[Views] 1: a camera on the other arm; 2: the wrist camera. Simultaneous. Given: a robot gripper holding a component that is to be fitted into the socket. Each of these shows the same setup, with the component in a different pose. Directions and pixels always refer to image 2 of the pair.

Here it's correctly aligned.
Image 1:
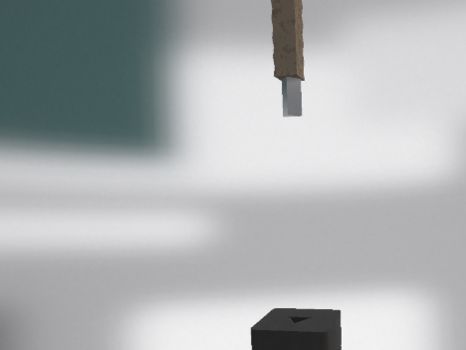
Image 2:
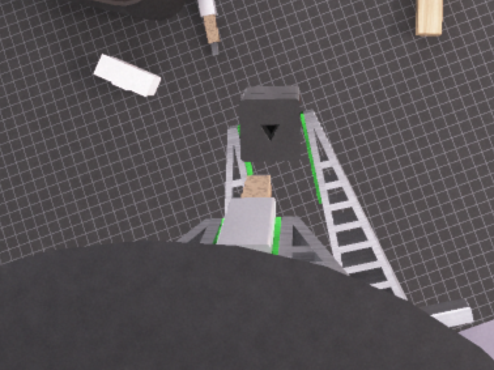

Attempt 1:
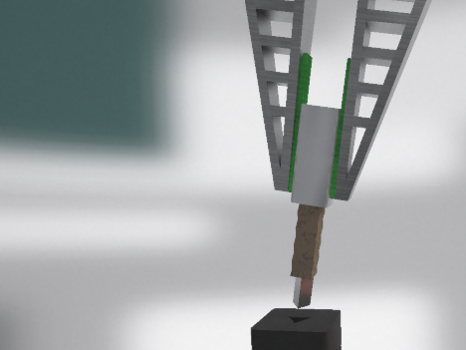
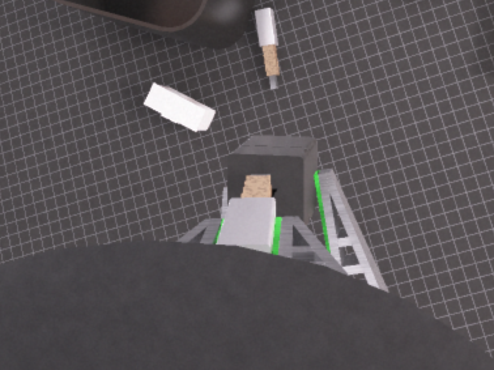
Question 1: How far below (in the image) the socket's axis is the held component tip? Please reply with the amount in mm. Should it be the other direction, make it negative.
-4.8
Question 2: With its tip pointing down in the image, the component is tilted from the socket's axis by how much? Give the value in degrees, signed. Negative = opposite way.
-3
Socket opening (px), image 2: (265, 195)
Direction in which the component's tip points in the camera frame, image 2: [-0.02, -0.11, 0.99]

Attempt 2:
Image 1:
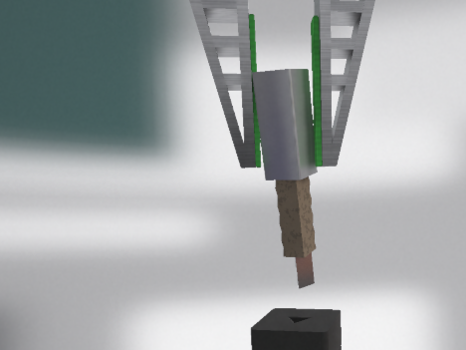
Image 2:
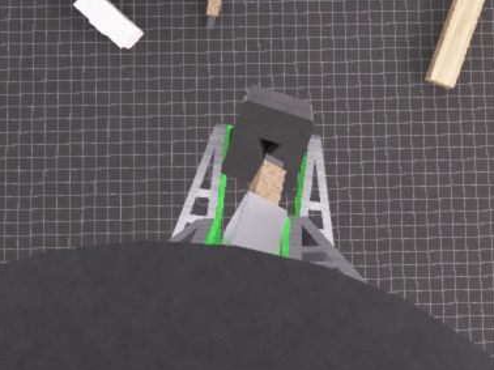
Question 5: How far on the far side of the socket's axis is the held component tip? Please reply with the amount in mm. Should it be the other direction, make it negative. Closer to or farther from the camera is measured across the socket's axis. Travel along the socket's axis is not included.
1.0
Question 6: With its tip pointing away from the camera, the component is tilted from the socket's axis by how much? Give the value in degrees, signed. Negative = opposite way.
-9
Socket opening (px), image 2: (267, 147)
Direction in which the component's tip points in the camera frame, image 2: [0.06, -0.26, 0.96]

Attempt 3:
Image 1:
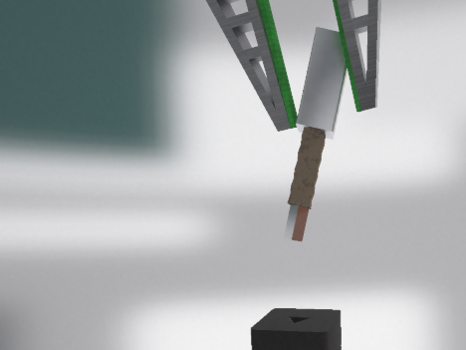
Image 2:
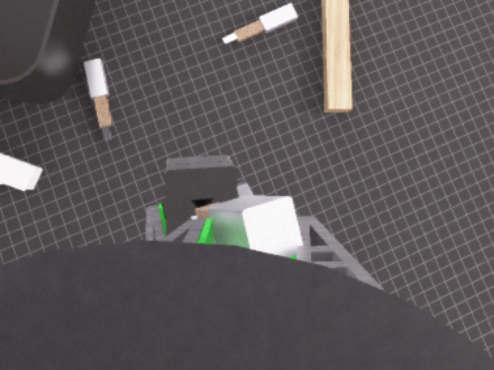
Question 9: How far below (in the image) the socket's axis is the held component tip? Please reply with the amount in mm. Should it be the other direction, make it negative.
-0.8
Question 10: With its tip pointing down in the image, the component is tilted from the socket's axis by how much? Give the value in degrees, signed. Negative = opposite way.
9
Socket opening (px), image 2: (202, 205)
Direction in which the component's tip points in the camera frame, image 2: [-0.39, 0.20, 0.90]
